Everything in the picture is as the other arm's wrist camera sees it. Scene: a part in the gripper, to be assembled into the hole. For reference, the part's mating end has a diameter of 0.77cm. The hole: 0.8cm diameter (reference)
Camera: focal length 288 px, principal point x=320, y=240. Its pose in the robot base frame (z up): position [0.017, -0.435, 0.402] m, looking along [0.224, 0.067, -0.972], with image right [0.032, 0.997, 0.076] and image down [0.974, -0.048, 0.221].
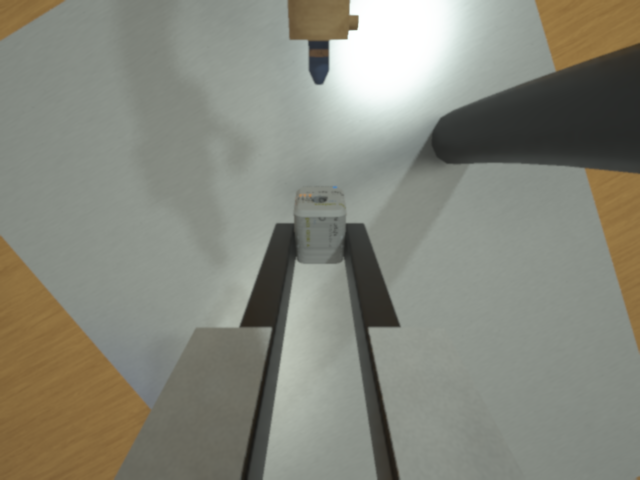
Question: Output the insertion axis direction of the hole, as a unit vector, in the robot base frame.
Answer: [0.92, 0.00, -0.38]
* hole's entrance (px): x=319, y=199
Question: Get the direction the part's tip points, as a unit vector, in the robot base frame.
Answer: [0.92, 0.00, -0.38]
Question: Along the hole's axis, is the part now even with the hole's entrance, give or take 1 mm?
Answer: no
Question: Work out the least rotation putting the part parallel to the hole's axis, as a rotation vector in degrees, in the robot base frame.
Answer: [0, 0, 0]
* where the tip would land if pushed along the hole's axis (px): x=319, y=199
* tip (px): x=319, y=84
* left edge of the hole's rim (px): x=311, y=199
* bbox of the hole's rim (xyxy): [311, 195, 327, 202]
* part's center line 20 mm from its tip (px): x=318, y=19
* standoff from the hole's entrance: 49.5 mm
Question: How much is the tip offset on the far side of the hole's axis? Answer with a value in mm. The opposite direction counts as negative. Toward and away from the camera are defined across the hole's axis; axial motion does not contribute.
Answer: 0.0
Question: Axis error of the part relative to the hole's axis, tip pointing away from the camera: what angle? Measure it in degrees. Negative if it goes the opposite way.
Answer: 0.0
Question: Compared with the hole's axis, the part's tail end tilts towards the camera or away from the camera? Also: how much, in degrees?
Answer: 0.0 degrees
